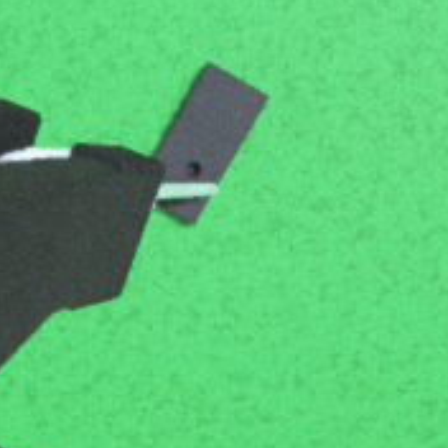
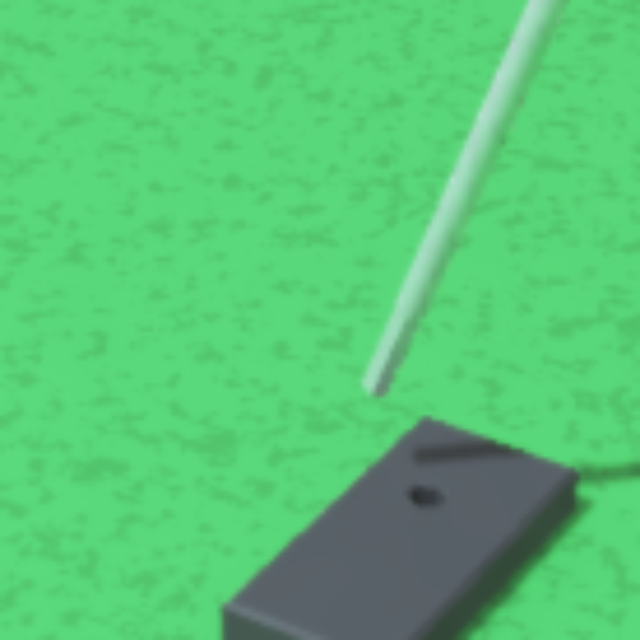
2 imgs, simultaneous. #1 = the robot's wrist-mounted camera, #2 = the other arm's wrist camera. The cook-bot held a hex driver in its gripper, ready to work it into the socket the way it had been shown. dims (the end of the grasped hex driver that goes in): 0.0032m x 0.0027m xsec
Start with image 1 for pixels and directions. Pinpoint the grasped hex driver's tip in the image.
(213, 189)
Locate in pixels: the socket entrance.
(193, 169)
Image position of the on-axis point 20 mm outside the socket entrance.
(187, 182)
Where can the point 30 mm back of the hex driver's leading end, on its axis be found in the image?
(168, 190)
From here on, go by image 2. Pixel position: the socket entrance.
(427, 494)
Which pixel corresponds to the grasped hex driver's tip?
(375, 387)
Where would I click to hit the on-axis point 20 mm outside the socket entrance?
(441, 313)
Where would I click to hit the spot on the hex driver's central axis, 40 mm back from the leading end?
(532, 40)
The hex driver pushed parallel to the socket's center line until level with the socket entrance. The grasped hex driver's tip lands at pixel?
(370, 473)
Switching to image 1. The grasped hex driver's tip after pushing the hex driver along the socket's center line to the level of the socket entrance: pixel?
(214, 182)
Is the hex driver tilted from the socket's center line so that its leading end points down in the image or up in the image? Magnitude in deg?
down, 8 deg
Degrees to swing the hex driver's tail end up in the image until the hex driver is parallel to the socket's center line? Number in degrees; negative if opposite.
-8
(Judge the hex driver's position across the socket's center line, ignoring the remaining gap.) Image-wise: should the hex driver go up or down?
Up
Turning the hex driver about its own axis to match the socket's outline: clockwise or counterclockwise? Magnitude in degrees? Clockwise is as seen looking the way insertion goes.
Unclear from this view: probably between 43 deg clockwise and 6 deg counterclockwise. A closer look or another angle would help.
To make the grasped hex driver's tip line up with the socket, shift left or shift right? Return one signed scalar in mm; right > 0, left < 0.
-5.8
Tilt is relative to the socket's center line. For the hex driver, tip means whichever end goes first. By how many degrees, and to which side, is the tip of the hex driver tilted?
17° to the right
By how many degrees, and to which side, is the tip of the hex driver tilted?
17° to the right
